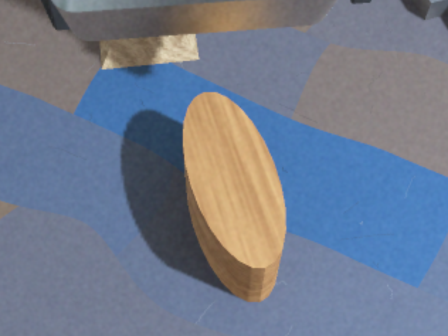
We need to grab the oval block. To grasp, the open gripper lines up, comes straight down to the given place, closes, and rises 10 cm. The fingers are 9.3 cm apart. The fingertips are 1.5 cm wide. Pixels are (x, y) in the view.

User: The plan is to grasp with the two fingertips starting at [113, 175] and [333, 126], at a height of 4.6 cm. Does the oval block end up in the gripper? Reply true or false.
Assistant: false
